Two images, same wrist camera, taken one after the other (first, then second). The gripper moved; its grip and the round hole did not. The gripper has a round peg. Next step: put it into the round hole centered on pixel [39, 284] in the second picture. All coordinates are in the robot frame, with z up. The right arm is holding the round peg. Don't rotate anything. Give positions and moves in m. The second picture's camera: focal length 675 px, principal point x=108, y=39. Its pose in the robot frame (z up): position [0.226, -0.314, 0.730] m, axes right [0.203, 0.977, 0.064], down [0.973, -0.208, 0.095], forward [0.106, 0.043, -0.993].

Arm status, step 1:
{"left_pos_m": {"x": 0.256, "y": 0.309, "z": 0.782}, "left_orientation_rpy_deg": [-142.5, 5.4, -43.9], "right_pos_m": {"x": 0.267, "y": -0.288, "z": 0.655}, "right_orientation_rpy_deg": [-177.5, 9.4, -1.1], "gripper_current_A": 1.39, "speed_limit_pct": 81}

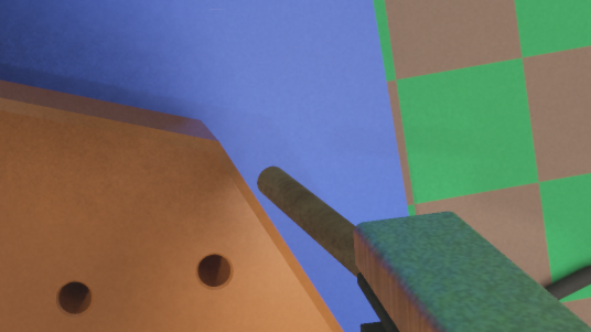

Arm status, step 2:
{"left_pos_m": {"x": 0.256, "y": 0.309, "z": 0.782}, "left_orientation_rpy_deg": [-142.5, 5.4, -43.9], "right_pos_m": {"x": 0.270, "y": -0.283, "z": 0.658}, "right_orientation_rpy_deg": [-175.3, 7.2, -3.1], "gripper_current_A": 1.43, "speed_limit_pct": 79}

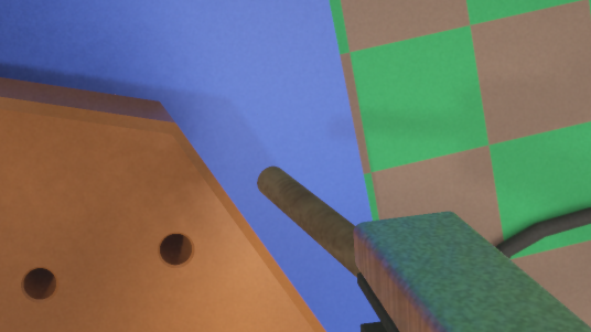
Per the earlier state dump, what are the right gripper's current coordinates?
{"x": 0.270, "y": -0.283, "z": 0.658}
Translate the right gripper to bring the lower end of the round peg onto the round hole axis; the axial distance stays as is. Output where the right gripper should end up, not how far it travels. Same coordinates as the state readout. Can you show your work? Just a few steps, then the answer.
Now at {"x": 0.270, "y": -0.283, "z": 0.658}
Move by {"x": 0.013, "y": -0.042, "z": 0.000}
x: 0.270 + 0.013 = 0.283
y: -0.283 - 0.042 = -0.325
z: 0.658 + 0.000 = 0.658
Answer: {"x": 0.283, "y": -0.325, "z": 0.658}
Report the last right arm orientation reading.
[-175.3, 7.2, -3.1]
